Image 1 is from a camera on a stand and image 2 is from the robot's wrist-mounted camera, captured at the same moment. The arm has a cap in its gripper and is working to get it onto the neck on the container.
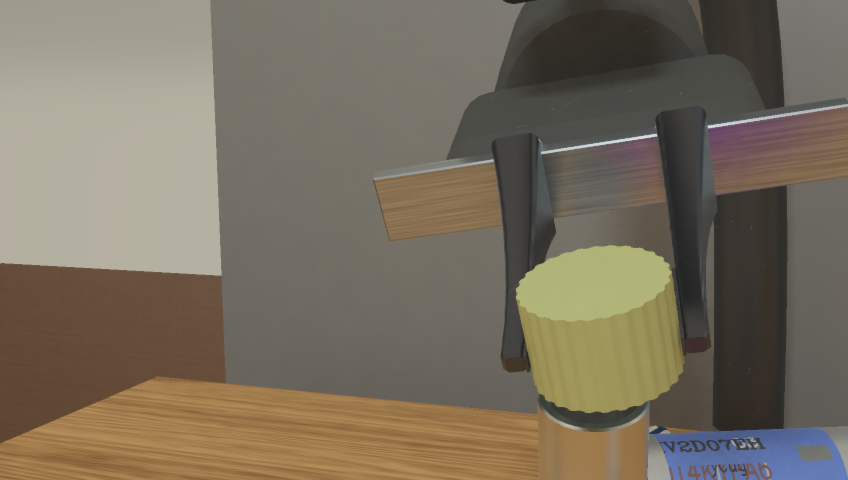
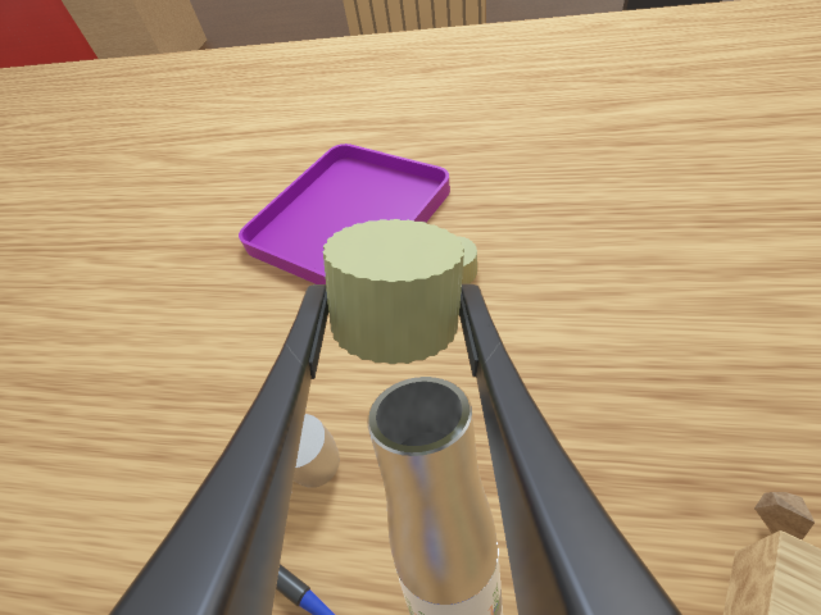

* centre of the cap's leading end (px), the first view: (607, 368)
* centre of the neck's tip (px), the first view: (593, 396)
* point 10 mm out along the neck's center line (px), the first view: (593, 355)
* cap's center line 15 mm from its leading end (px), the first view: (595, 300)
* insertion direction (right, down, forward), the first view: [0.06, 0.90, 0.44]
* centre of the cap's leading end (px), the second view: (394, 323)
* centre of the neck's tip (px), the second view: (418, 411)
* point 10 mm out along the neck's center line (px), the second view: (412, 377)
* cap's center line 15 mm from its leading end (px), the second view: (394, 264)
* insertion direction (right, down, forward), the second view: [0.15, 0.83, 0.54]
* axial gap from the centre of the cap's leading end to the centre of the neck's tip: 15.4 mm
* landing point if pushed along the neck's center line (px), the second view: (404, 374)
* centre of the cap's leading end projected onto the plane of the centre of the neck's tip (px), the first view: (607, 434)
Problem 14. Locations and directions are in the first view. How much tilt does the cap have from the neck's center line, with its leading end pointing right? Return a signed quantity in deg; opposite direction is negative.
9.2
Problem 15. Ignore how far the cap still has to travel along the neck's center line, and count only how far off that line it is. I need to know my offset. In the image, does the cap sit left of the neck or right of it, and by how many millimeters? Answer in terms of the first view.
Right of it, 2.8 mm
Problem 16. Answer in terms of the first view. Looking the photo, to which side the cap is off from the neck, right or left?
Right
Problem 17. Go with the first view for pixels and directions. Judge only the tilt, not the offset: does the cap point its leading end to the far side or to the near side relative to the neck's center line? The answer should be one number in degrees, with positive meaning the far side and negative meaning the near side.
-0.6
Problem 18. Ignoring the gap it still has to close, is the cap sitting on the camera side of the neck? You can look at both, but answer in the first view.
Yes
